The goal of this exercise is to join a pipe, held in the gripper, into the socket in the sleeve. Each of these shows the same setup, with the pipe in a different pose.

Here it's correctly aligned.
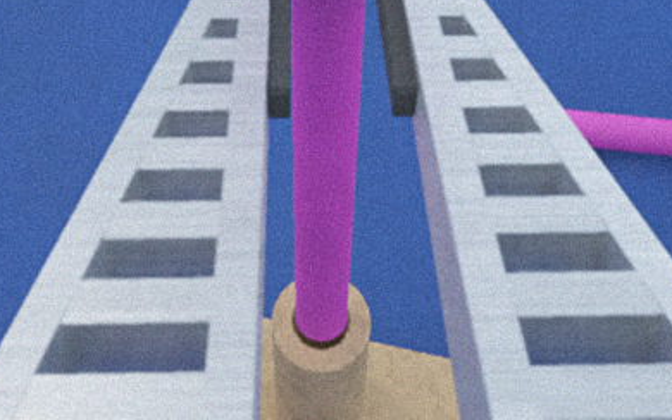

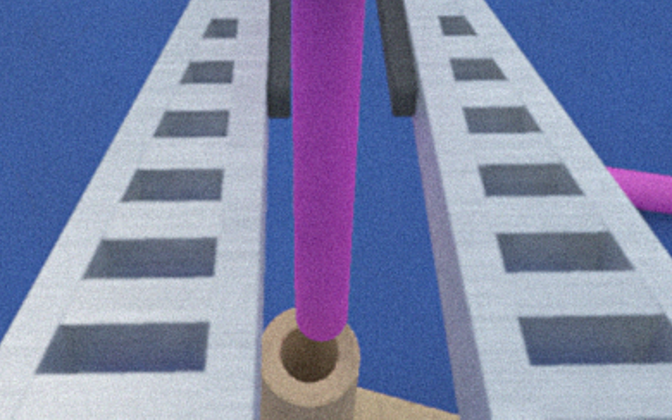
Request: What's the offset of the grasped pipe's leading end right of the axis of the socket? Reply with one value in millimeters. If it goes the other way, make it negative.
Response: 2

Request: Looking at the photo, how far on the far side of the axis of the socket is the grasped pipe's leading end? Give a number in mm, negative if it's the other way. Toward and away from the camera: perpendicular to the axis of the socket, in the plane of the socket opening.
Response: 6
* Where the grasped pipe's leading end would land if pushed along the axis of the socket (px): (320, 323)

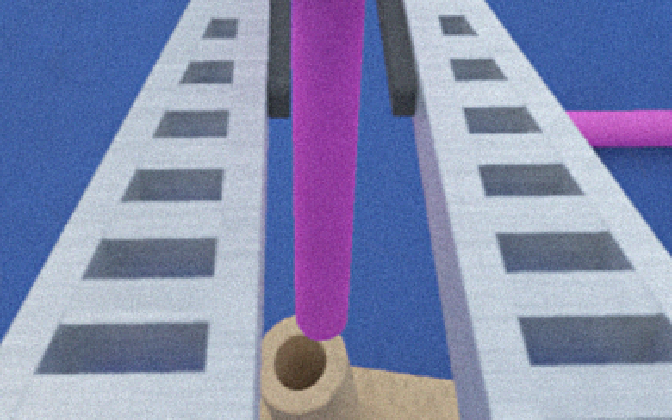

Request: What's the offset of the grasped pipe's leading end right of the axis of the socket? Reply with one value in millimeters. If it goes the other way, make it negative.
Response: 7
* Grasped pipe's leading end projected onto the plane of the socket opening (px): (333, 354)

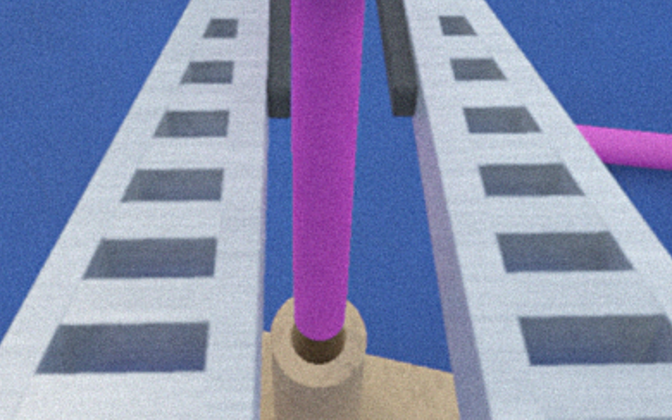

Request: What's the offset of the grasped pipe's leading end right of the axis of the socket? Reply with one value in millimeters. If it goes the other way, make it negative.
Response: 0

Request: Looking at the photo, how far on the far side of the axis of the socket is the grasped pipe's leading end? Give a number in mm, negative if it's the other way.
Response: 0
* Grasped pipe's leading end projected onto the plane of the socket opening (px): (319, 336)

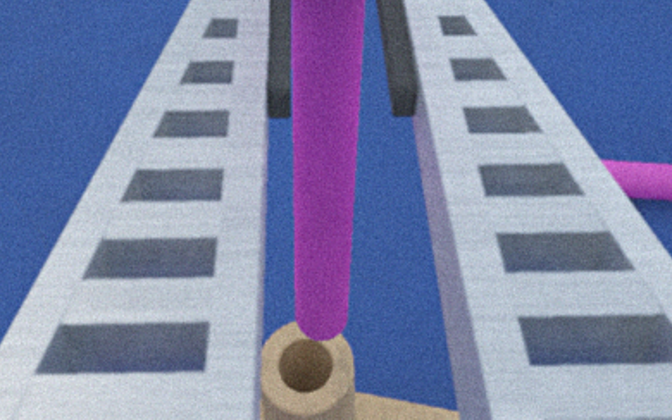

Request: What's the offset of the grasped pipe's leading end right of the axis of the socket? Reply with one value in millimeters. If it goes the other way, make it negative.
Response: 4

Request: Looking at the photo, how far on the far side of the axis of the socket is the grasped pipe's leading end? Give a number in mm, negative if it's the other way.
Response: 1
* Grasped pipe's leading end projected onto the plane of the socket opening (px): (324, 356)

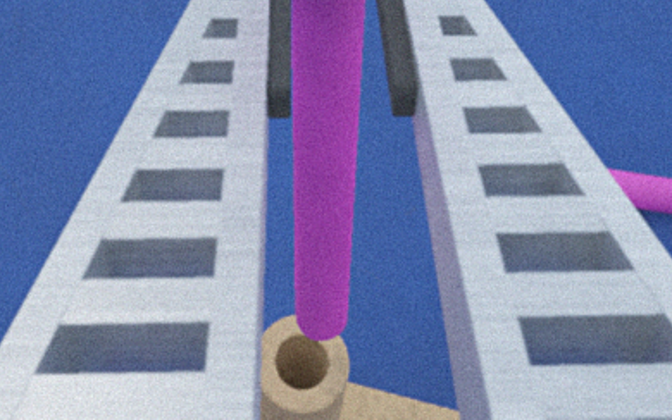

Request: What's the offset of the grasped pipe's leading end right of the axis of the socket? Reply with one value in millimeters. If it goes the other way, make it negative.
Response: 3

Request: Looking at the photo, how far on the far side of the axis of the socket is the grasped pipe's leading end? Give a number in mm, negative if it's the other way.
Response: 1
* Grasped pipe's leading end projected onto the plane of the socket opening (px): (315, 355)

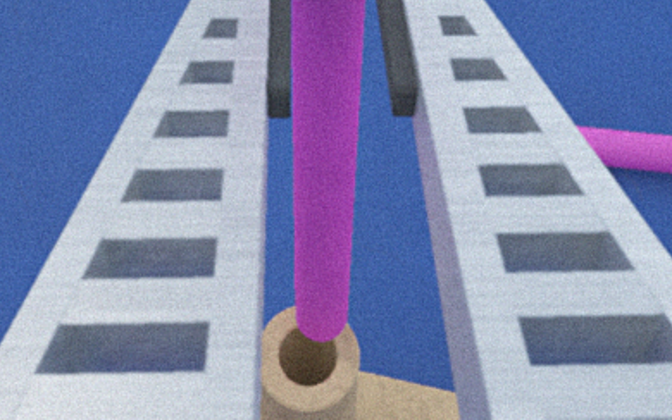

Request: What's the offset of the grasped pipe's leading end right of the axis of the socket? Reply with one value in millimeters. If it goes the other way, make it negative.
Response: 2

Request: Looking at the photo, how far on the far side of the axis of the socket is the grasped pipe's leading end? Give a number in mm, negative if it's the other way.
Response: 7
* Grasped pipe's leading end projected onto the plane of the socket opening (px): (321, 315)

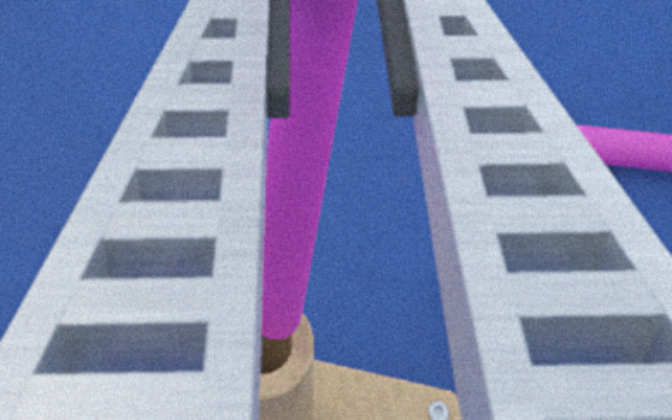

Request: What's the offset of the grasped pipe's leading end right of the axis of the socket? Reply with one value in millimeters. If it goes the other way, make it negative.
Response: 3

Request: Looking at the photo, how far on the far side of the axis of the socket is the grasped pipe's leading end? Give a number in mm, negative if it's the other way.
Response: 5
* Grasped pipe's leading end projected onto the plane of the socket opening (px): (275, 317)
